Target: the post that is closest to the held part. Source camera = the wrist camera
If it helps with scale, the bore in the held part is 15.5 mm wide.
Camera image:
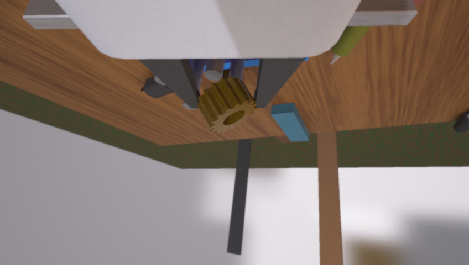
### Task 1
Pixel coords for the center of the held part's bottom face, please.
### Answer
(220, 94)

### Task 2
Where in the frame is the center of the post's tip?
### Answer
(213, 75)

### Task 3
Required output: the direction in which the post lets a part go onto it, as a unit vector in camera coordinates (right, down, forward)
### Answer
[0.11, -0.93, 0.35]

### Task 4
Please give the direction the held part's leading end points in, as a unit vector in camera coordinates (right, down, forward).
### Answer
[-0.48, -0.82, 0.31]

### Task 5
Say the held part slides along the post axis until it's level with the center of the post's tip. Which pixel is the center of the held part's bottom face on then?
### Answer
(222, 78)

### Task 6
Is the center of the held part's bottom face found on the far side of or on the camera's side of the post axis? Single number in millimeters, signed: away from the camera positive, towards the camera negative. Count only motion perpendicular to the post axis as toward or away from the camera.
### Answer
1

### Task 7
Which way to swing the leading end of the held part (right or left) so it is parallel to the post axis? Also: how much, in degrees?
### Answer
Right, 34 deg

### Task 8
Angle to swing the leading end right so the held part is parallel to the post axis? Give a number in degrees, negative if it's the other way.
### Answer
34

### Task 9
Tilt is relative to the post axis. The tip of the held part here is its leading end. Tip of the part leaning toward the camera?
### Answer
No

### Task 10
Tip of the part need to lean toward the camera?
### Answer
Yes
